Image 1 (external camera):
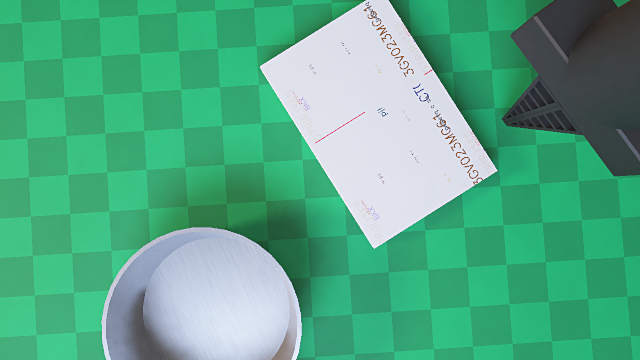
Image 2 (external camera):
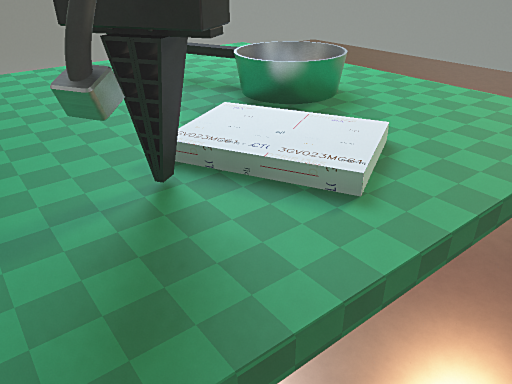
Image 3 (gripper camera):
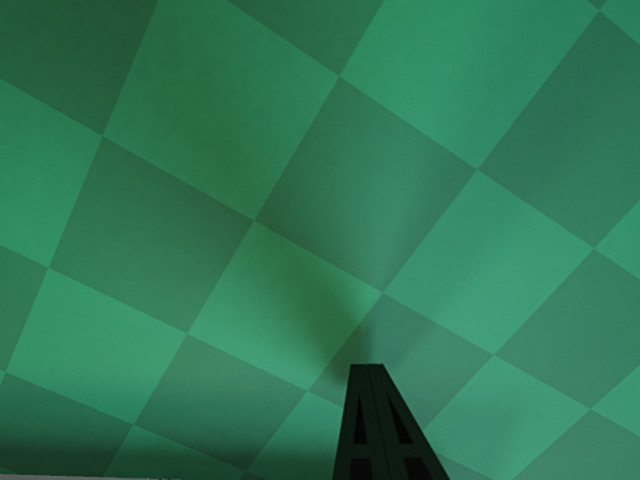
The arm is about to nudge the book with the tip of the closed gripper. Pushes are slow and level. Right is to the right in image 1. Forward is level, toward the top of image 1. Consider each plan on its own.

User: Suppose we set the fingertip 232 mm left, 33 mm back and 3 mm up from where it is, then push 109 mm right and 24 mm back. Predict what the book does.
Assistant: It slides, and turns counterclockwise by about 25° (seen from above).

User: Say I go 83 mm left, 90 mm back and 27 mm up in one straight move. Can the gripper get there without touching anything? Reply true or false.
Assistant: false

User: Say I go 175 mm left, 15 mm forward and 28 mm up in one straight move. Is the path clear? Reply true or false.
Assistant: false

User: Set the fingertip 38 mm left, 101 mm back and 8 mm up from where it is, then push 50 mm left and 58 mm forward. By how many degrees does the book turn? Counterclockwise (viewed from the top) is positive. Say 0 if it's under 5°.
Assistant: 0

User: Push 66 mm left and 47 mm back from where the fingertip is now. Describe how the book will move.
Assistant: It slides, and turns clockwise by about 20° (seen from above).
